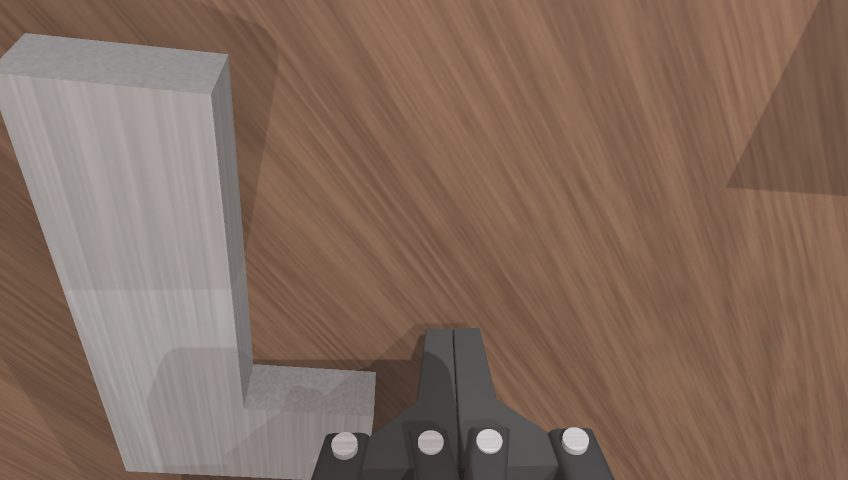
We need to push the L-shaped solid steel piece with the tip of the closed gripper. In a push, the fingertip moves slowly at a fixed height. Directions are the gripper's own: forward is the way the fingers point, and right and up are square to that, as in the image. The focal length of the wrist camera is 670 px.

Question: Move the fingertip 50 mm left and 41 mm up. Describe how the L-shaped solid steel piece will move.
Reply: It slides, and turns counterclockwise by about 20° (seen from above).

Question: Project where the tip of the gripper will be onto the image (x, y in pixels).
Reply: [164, 206]

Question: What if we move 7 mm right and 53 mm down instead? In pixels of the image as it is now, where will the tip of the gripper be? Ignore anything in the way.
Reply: [475, 471]

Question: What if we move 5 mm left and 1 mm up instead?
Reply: [430, 345]
